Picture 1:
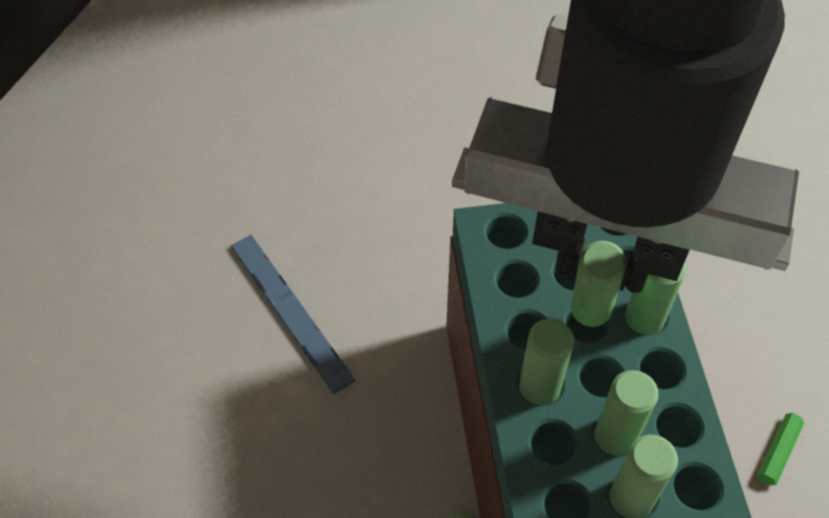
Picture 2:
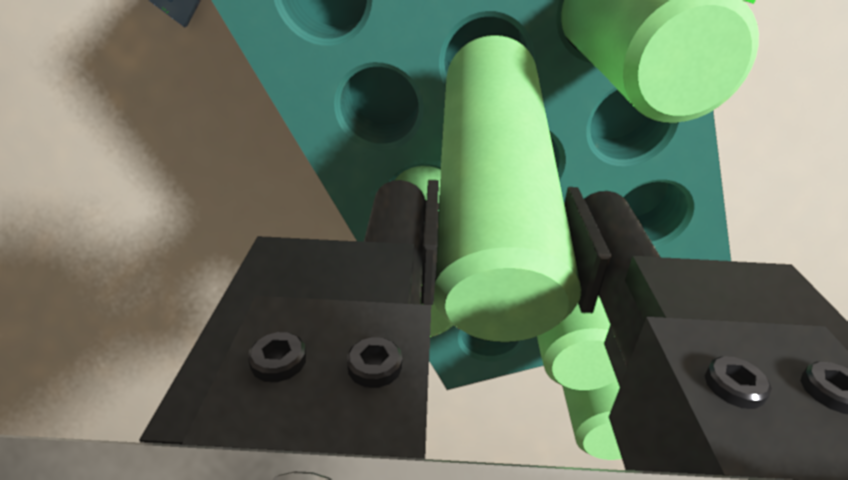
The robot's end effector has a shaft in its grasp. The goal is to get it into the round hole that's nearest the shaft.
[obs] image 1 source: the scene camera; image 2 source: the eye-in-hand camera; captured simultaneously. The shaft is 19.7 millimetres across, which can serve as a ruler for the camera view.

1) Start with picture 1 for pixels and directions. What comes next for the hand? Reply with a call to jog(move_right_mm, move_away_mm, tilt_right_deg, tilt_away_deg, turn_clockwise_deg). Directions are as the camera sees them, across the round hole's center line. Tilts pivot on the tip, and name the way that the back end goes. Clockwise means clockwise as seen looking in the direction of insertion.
jog(0.0, -0.4, 1, 12, 0)
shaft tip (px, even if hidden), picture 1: (591, 308)
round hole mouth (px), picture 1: (587, 322)
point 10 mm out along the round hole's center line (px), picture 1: (590, 312)
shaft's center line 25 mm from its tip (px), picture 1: (595, 290)
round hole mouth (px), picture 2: (486, 62)
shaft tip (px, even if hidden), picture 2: (490, 76)
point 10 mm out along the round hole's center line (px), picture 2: (489, 73)
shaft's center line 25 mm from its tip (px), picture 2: (495, 141)
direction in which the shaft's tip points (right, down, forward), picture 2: [0.06, -0.72, 0.70]
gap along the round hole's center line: 13 mm
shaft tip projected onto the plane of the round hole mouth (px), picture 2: (486, 61)
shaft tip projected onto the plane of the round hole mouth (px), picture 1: (587, 321)
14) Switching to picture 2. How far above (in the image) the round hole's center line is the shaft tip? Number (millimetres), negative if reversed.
0
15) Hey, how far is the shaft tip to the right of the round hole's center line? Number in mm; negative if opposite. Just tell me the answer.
0
